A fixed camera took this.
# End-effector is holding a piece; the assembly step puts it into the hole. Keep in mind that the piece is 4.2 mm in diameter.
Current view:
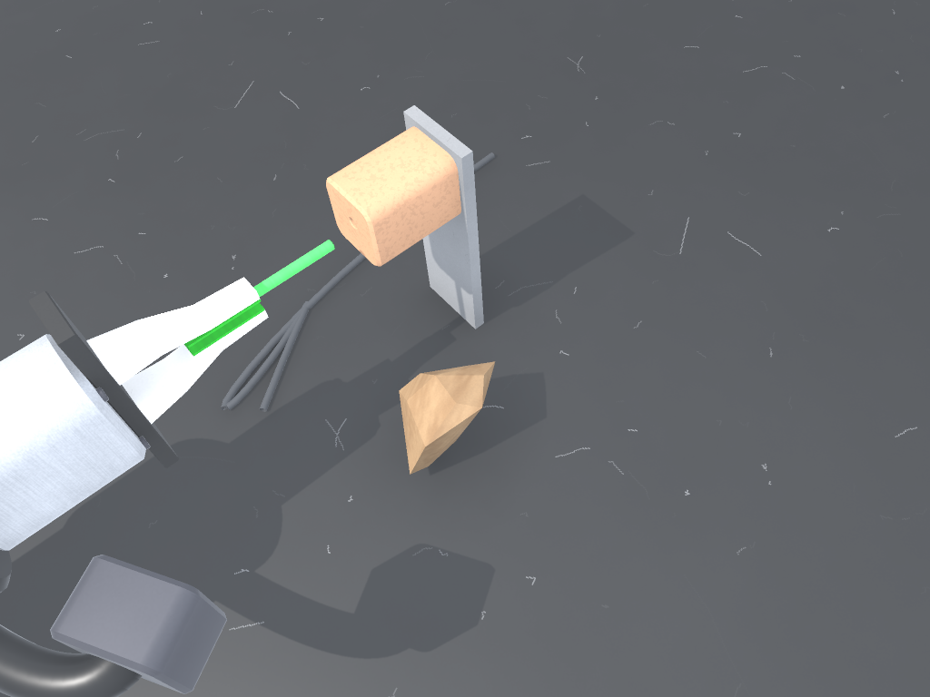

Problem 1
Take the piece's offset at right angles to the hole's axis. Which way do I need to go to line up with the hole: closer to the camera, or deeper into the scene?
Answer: Closer to the camera.

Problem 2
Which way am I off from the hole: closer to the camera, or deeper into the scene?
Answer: Deeper into the scene.
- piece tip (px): (332, 244)
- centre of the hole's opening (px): (352, 223)
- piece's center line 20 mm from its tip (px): (288, 272)
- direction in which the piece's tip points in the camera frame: [0.76, -0.56, 0.32]
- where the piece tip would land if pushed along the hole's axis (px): (354, 229)
